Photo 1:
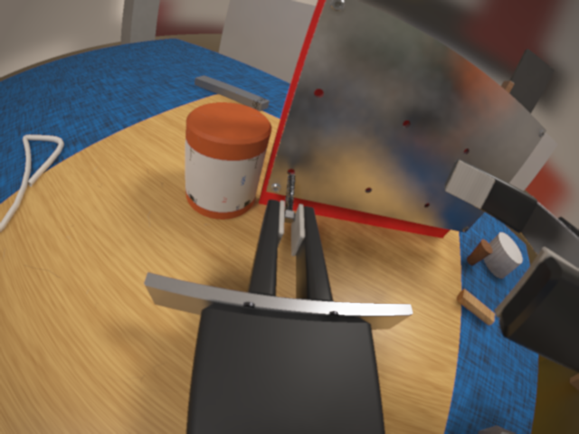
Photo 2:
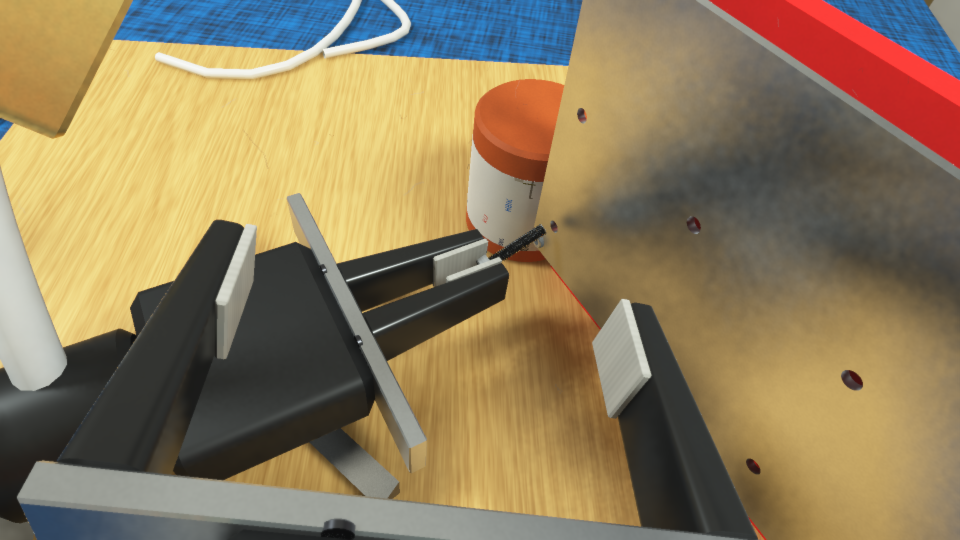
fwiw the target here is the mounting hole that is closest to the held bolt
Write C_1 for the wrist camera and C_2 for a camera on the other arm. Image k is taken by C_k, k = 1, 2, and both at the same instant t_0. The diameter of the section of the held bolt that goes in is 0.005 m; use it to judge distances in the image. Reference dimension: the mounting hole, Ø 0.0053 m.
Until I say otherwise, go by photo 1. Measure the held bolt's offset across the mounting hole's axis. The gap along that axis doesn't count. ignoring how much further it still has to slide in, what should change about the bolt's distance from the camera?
make it farther
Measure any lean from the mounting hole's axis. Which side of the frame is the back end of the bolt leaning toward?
Left
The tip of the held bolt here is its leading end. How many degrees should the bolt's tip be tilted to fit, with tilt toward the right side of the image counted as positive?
-4°
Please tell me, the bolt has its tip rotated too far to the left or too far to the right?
Too far to the right.
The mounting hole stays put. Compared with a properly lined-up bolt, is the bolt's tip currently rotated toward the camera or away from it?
The tip is rotated 19° toward the camera.
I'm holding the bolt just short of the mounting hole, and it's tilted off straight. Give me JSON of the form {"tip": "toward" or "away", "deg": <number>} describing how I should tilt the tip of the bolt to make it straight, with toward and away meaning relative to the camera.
{"tip": "away", "deg": 19}
